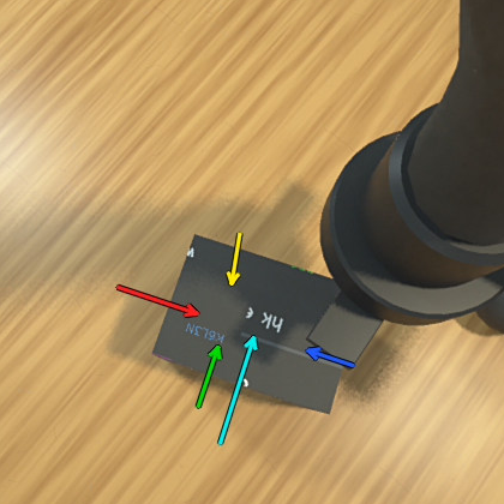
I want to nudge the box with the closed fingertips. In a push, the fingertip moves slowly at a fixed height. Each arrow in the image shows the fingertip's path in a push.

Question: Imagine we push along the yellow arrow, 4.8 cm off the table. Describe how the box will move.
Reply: It slides, and turns counterclockwise by about 15° (seen from above).
